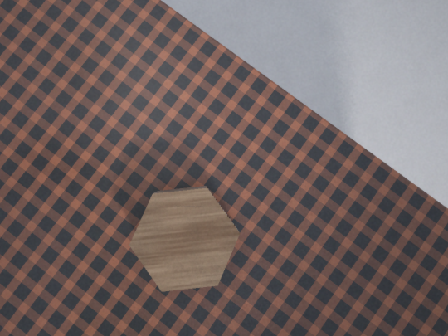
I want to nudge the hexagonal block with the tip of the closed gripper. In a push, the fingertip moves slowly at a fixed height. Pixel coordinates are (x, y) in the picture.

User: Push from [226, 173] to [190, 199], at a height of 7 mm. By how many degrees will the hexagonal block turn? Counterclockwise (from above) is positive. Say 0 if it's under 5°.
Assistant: 16

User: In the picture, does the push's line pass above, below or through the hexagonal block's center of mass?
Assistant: Above it

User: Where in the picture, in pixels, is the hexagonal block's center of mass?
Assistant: [185, 234]

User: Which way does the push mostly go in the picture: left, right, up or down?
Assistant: left
